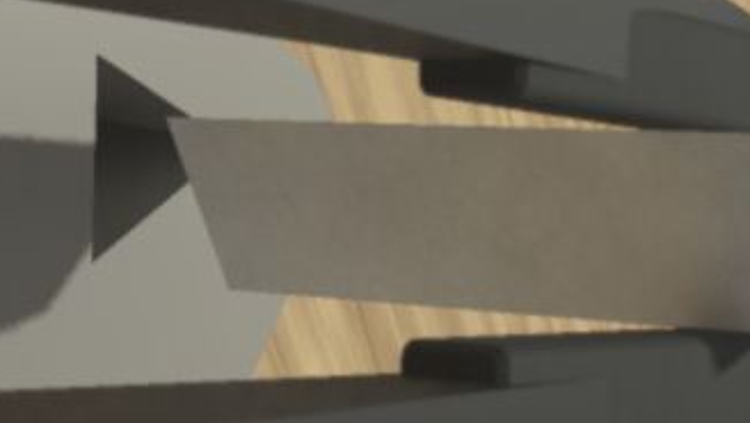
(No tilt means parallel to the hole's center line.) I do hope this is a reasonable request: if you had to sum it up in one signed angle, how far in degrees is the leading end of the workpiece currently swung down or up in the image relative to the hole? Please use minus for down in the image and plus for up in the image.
-6.7°

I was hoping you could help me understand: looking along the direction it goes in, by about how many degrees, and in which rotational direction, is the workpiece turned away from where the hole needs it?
21.2° counterclockwise

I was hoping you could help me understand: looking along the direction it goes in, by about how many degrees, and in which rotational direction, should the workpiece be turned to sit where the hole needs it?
21.2° clockwise

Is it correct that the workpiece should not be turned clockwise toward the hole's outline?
No
